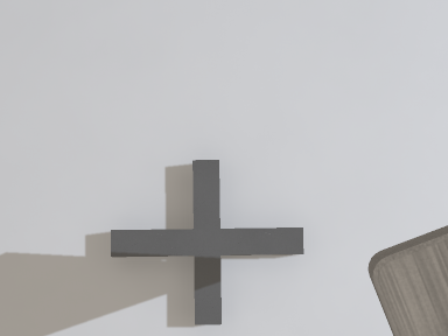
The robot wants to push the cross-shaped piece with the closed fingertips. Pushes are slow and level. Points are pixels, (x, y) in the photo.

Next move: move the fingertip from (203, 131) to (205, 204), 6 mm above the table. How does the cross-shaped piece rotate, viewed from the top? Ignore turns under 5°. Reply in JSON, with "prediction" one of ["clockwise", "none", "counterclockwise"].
{"prediction": "none"}
